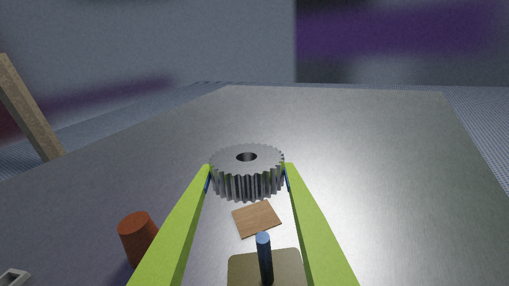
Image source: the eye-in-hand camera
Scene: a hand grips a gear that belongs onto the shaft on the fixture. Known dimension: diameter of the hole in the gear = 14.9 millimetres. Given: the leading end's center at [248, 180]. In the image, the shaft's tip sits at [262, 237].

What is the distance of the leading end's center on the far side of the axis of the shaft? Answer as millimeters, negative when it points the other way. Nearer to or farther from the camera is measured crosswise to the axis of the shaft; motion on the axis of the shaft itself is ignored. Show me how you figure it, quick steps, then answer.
Leading end at [248, 180], shaft at [262, 237]
Gap along the axis ≈ 71.5 mm
Pushed straight on, it lands at [257, 243]
Its miss has a component of 5.7 px toward the camera
Scale that way ≈ 0.97 px/mm
Offset = 5.7 / 0.97 = 5.9 mm
So: -5.9
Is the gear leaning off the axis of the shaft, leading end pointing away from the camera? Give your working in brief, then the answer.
If it were straight, the gear would be seen about 52° from end-on
It's seen about 58° from end-on
Its rear end leans 58 - 52 = 6° away from the camera, so its leading end points toward the camera
So: No
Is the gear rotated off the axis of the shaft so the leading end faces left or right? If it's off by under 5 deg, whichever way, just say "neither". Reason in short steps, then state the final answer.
Leading end at [248, 180]
10 mm back along its center line: [247, 168]
If it were straight, that would be at [246, 169]
The difference has a component of 0.9 px right
At about 1.4 px/mm, that's 0.9 / 1.4 = 0.6 mm
Its rear end leans asin(0.6 / 10) = 3° that way, so its leading end points left
So: neither
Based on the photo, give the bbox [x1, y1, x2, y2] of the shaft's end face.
[255, 231, 269, 243]
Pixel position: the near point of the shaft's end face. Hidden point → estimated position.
[263, 243]
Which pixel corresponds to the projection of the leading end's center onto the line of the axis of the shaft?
[254, 174]
